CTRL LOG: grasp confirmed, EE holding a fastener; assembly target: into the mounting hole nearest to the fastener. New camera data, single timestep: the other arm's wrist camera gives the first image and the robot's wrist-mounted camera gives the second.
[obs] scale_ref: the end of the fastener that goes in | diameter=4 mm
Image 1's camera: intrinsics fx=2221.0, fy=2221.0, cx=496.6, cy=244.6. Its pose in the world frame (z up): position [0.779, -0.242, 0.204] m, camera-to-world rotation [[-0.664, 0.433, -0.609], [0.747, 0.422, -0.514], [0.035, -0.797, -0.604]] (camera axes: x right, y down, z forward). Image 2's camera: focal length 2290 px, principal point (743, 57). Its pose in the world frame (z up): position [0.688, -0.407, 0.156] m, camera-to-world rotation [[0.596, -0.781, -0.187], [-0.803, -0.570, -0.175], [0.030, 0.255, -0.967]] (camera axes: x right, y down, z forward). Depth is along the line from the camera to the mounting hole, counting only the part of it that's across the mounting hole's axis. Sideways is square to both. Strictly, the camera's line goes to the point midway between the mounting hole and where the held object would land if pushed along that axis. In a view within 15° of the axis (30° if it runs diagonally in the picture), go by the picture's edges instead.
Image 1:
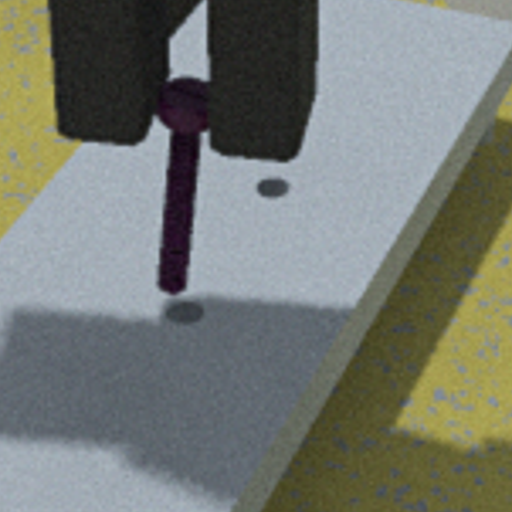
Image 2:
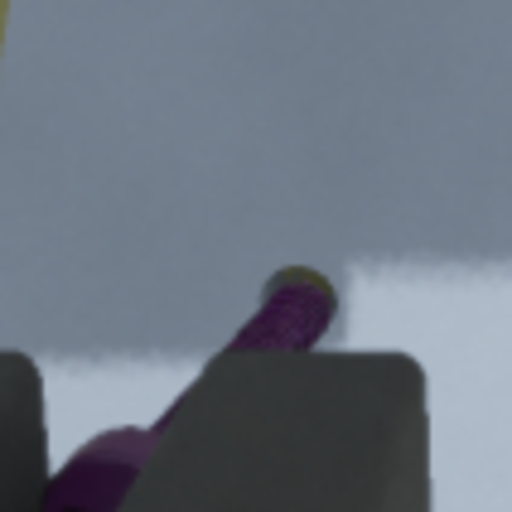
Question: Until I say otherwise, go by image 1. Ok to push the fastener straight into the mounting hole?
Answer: No. Tilt the fastener's tail end 7° to the left and 3° away from the viewer, pivoting on its tip. Shift the fastener 1.5 mm to the right and 1.3 mm away from the viewer. Then guide it straight in.
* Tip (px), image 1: (171, 285)
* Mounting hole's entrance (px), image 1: (185, 312)
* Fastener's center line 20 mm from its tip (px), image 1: (183, 164)
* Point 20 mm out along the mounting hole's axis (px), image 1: (177, 189)
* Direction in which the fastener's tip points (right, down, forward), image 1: [-0.16, 0.76, 0.63]
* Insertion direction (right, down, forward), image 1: [-0.03, 0.80, 0.60]
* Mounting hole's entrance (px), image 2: (298, 302)
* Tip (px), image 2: (301, 311)
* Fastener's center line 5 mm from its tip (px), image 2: (276, 339)
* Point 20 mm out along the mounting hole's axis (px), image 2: (240, 433)
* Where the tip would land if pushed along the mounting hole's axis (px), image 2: (315, 278)
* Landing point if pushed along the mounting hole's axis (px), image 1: (174, 319)
